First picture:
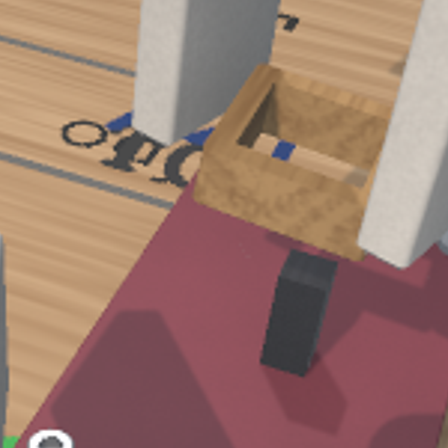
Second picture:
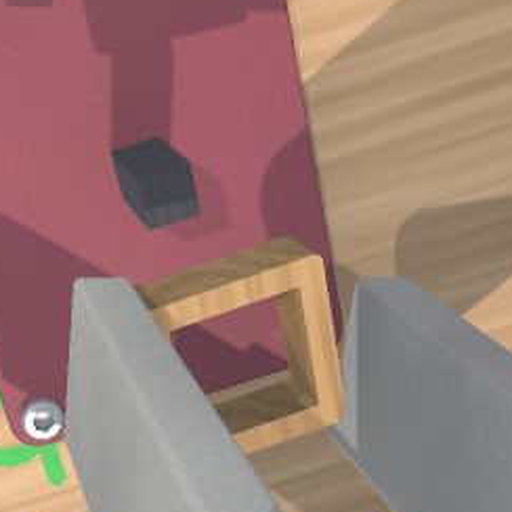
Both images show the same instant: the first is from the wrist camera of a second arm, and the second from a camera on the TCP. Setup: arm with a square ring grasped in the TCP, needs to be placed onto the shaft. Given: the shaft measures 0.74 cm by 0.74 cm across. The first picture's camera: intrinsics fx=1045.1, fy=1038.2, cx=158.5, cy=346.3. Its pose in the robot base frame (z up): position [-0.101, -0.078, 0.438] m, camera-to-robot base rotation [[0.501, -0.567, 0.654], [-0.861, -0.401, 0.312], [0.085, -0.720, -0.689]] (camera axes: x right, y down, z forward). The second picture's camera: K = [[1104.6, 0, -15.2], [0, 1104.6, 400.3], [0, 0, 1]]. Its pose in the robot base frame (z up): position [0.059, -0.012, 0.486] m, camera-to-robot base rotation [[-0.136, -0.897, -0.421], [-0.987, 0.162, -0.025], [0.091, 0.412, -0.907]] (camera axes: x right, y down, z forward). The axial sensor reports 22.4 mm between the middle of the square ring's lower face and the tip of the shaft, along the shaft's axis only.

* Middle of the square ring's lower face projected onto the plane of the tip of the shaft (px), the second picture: (175,285)

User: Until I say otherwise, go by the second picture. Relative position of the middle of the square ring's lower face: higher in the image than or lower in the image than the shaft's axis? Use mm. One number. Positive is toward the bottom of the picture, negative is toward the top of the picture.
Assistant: +12.5

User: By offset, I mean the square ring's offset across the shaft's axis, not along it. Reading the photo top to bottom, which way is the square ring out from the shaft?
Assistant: Toward the bottom
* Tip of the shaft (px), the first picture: (308,269)
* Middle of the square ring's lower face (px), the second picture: (221,344)
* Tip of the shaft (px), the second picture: (169,197)
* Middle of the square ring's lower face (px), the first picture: (300,184)
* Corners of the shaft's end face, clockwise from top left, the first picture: (291,248), (338,262), (326,290), (278,276)
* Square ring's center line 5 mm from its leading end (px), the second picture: (236,359)
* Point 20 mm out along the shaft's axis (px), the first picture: (336,155)

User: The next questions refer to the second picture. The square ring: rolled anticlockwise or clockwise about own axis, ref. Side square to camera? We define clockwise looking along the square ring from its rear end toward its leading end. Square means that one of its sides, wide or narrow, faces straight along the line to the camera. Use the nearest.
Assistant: Clockwise
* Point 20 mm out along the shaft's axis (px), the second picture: (210,238)
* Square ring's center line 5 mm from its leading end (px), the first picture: (310,152)

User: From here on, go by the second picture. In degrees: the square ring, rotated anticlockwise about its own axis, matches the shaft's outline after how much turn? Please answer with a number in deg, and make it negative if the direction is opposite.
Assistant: +0.7
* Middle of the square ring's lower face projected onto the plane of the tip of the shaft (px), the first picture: (271,315)

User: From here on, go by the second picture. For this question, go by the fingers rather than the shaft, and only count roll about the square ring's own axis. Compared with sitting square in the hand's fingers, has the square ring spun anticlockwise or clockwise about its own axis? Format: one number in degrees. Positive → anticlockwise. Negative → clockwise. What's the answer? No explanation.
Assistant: +17.9

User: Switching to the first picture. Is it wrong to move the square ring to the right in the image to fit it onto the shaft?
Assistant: No

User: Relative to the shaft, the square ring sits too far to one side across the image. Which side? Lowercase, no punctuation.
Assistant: left
